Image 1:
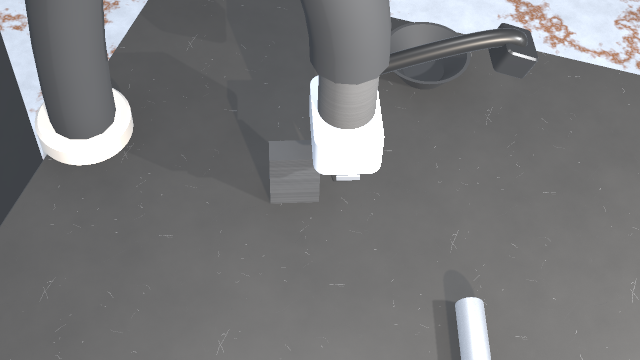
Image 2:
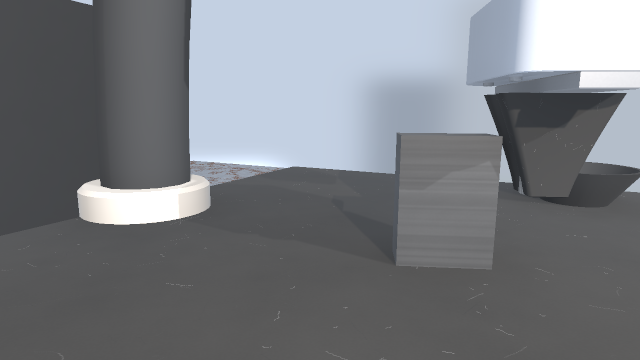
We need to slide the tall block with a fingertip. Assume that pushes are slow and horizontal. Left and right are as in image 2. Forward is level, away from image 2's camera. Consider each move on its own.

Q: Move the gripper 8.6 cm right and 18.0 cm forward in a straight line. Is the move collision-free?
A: Yes

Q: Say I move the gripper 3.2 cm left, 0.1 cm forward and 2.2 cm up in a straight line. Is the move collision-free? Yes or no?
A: No

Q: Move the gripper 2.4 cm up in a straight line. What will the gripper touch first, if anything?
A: Nothing

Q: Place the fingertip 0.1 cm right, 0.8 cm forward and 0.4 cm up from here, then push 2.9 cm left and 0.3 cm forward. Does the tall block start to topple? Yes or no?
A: No

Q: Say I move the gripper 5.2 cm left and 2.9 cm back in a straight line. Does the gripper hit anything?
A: Yes

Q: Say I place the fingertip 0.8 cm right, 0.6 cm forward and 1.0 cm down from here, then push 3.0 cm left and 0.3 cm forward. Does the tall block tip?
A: No

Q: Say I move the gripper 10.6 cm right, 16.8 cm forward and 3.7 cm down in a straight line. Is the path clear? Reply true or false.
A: false
